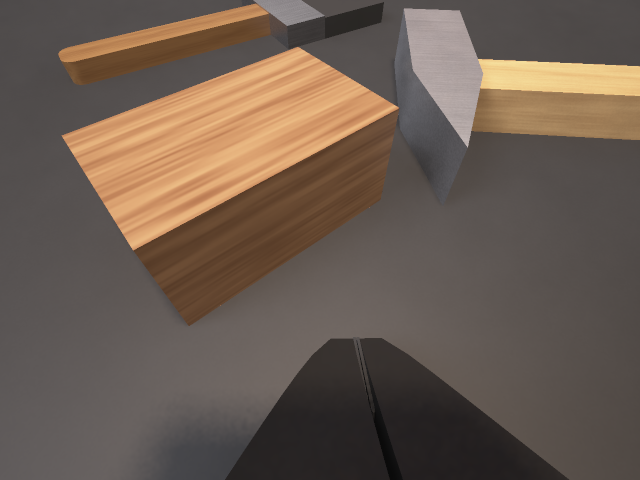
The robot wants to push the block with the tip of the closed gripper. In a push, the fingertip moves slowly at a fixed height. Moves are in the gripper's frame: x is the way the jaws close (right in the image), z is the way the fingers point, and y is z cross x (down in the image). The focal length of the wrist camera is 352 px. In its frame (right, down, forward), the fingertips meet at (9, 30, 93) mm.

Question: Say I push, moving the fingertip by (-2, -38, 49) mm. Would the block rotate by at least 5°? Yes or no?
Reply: Yes
